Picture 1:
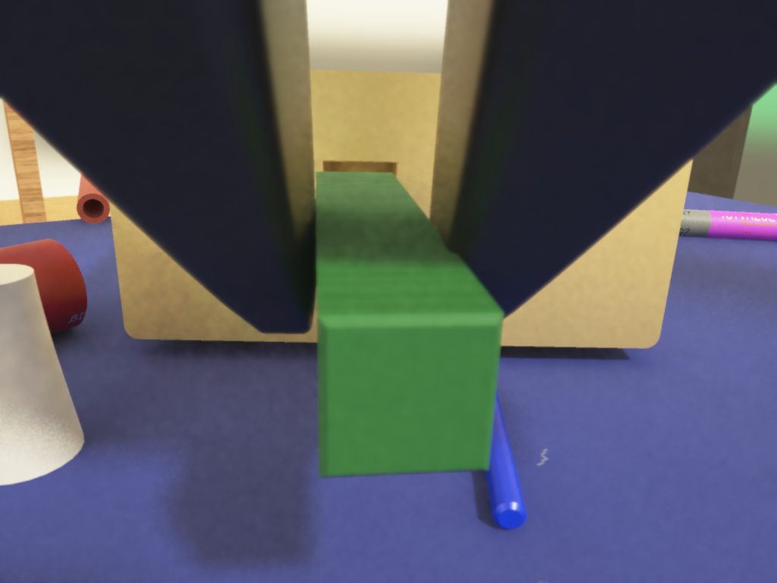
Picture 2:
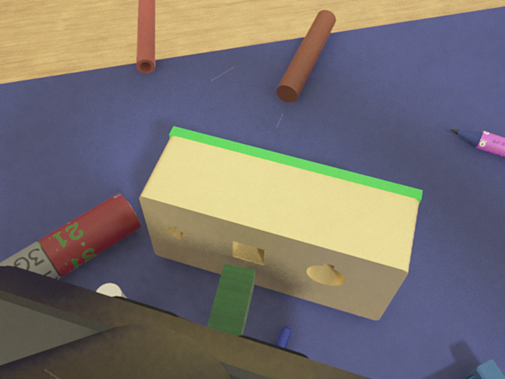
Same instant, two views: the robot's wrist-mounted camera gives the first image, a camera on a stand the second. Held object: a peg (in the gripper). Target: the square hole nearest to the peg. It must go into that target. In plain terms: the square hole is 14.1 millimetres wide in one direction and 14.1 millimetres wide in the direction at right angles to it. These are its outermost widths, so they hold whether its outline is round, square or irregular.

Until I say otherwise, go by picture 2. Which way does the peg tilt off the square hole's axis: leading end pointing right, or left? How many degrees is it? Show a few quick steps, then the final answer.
Leading end at (239, 272)
20 mm back along its center line: (229, 316)
If it were straight, that would be at (224, 315)
The difference has a component of 4.6 px right
At about 2.46 px/mm, that's 4.6 / 2.46 = 1.9 mm
Its tail end leans asin(1.9 / 20) = 5° that way, so its leading end points left
=> Left, 5 degrees
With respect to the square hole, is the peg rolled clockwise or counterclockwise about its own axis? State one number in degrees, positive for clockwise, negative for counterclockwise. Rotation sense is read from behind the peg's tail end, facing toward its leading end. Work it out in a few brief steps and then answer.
Across its leading end, its midline runs from (226, 269) to (253, 275)
Matched to the square hole, that would run from (226, 269) to (253, 275)
So it's rolled about 0°
=> 0
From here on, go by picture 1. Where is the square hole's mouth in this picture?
(359, 199)
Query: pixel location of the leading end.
(353, 208)
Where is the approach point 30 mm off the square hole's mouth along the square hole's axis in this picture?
(354, 236)
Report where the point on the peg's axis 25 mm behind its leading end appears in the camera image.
(363, 245)
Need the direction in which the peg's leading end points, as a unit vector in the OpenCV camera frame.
[-0.11, -0.33, 0.94]
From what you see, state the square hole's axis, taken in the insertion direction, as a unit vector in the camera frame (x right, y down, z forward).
[-0.02, -0.33, 0.94]
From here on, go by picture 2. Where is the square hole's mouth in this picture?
(248, 253)
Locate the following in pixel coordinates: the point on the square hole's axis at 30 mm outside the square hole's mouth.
(226, 316)
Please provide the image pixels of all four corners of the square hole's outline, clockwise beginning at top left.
(233, 241), (264, 250), (263, 265), (233, 256)
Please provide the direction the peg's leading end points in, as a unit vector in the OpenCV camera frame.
[0.21, -0.81, 0.55]
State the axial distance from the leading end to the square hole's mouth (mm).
9.9 mm
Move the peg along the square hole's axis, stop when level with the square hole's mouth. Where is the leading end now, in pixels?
(246, 252)
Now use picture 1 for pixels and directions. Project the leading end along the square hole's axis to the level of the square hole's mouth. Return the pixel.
(355, 198)
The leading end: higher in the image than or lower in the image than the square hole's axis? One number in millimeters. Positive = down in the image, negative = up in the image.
-0.1
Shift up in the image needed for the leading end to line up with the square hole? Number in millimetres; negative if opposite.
-0.1
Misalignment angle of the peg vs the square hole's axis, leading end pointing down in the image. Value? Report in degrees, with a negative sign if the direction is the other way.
0
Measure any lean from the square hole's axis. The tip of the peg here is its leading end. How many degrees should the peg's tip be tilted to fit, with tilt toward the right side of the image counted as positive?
5°
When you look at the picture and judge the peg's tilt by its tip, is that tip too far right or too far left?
The tip is too far left.
